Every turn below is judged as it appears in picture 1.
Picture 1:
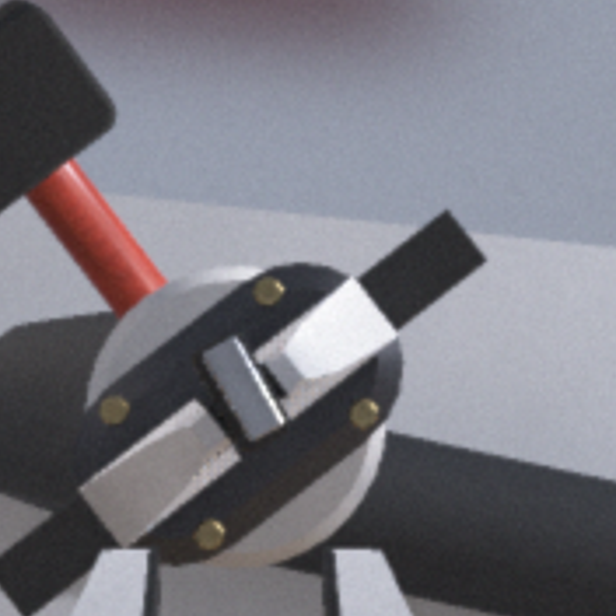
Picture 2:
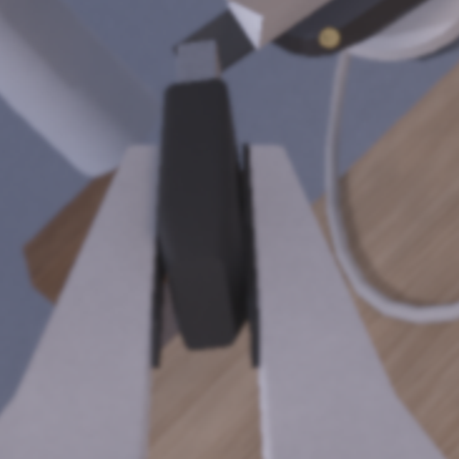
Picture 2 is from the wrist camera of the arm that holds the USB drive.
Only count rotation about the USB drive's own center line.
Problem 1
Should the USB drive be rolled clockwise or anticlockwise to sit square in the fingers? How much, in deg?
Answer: 8 degrees anticlockwise

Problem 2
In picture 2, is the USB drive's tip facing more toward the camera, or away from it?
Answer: Away
